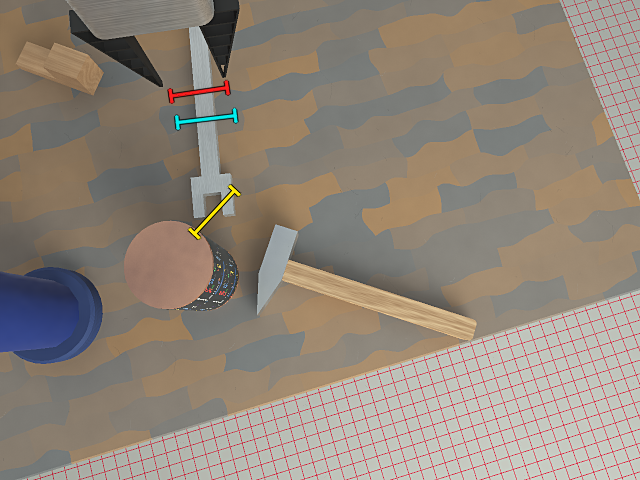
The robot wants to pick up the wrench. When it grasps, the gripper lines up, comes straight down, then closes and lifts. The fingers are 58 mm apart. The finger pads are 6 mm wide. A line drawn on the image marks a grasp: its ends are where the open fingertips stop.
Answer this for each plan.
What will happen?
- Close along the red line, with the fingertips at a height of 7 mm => It's held firmly, and lifts cleanly.
